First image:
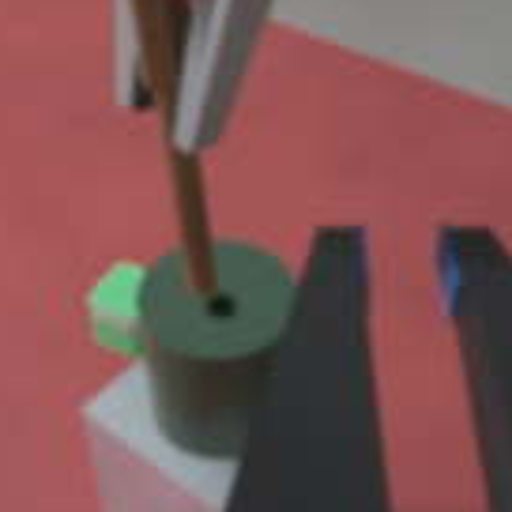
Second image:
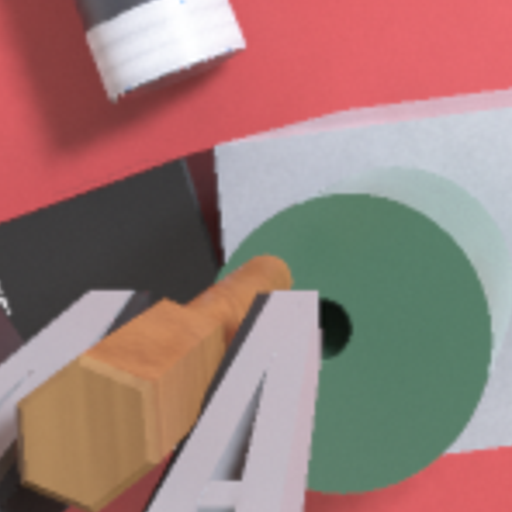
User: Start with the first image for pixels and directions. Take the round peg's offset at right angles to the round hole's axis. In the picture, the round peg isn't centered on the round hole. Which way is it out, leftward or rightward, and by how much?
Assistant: Leftward, 3.4 mm
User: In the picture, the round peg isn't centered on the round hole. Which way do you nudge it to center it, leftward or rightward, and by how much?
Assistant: Rightward, 3.4 mm
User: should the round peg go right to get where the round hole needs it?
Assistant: yes
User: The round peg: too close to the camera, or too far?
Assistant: Too close
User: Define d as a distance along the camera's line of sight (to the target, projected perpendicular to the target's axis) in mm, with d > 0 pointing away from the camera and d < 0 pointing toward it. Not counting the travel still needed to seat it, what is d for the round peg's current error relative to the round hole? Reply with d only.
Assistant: -7.0
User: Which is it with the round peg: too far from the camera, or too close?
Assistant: Too close to the camera, 7.0 mm.
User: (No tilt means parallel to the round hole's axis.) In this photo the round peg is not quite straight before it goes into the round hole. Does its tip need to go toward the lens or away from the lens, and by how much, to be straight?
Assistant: Away from the lens, 2°
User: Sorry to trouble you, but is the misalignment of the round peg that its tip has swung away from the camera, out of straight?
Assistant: No
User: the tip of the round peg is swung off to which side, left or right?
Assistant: right
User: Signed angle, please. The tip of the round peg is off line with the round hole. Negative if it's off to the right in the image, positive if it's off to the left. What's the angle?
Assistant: -4°
